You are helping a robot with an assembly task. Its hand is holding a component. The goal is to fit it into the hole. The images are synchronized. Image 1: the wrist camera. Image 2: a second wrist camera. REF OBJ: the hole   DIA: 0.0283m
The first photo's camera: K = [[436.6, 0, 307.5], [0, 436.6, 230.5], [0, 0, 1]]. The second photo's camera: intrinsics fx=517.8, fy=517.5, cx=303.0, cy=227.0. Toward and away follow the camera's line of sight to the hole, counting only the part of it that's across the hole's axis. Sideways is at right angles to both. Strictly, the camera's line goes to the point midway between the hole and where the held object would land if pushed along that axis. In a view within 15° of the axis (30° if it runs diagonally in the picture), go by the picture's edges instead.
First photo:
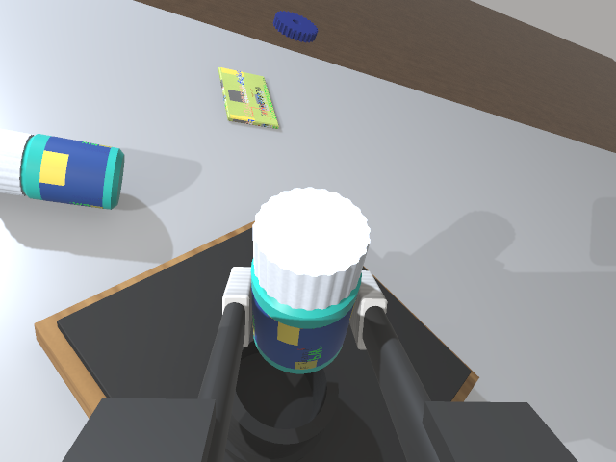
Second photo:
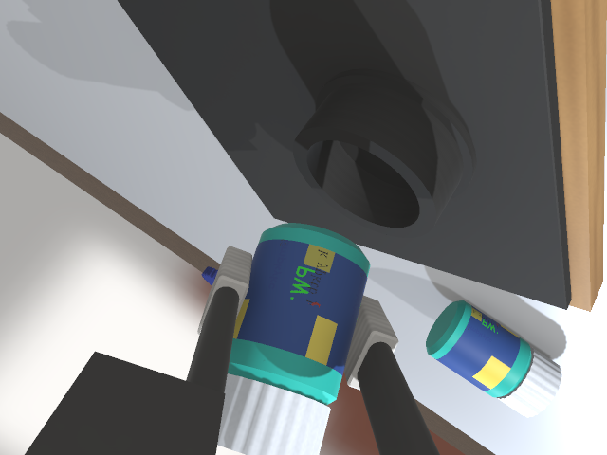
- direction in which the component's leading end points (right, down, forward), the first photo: [-0.08, 0.65, 0.75]
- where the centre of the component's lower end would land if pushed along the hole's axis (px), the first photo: (282, 357)
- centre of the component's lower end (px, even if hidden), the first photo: (298, 333)
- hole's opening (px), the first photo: (281, 378)
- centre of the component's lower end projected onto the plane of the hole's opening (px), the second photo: (350, 195)

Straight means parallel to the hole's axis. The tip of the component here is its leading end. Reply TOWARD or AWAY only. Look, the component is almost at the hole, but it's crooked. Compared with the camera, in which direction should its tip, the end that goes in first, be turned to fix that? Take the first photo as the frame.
TOWARD

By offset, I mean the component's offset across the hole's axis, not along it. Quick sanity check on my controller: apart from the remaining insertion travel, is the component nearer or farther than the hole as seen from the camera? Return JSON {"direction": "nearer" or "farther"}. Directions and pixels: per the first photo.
{"direction": "farther"}

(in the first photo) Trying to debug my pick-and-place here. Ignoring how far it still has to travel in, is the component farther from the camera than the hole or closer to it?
Farther

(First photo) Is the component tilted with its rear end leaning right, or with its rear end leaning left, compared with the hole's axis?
left
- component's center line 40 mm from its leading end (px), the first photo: (310, 242)
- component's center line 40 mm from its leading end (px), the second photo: (261, 430)
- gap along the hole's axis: 14.6 mm
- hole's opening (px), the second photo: (360, 186)
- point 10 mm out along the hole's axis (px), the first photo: (292, 363)
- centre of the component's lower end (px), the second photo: (317, 245)
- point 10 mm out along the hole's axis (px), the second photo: (337, 221)
